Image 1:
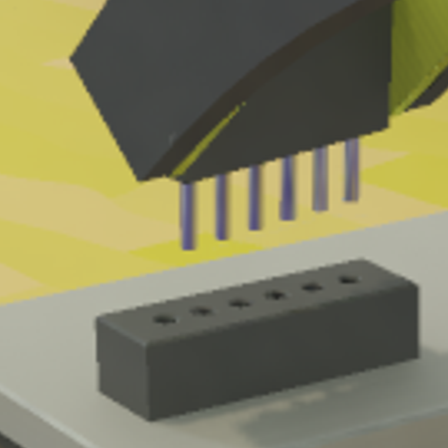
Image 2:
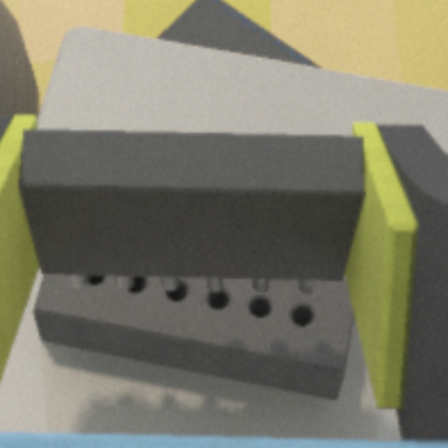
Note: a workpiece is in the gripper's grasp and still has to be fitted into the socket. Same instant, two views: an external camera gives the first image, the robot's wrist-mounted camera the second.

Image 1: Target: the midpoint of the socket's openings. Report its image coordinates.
(259, 298)
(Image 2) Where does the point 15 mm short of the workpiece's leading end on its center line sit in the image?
(192, 226)
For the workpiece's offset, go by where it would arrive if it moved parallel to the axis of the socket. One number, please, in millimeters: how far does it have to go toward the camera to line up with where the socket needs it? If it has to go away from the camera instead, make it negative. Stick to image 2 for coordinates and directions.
-3 mm
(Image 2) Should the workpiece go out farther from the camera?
Yes
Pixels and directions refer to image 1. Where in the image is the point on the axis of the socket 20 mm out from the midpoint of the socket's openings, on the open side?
(255, 133)
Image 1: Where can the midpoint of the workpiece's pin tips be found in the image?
(271, 223)
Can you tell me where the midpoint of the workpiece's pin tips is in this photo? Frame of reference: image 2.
(192, 283)
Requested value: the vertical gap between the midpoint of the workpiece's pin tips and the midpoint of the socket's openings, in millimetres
10
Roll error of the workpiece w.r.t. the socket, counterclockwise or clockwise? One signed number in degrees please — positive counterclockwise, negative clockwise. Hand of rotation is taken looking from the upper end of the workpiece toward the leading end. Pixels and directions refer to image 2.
11
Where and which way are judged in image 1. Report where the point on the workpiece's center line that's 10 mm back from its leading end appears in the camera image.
(272, 139)
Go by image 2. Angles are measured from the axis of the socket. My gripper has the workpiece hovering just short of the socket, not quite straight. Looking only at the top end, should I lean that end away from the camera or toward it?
Away from the camera.
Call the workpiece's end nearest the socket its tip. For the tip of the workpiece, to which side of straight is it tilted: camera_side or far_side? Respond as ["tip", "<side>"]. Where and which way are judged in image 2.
["tip", "far_side"]
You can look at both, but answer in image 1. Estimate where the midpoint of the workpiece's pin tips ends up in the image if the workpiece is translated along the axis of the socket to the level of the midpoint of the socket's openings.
(273, 305)
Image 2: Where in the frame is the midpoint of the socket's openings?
(197, 294)
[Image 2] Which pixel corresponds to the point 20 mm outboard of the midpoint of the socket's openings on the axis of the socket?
(197, 217)
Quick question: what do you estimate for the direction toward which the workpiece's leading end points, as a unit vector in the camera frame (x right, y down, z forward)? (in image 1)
[-0.01, 0.88, 0.48]
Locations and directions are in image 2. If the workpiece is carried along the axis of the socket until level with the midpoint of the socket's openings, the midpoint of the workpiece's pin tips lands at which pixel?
(193, 318)
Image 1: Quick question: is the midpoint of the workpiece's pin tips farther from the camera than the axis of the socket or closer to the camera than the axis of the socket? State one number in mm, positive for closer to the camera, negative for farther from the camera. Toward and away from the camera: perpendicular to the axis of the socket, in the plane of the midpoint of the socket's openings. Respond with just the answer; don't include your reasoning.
3
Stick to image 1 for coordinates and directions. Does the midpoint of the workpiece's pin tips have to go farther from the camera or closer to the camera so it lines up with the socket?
farther
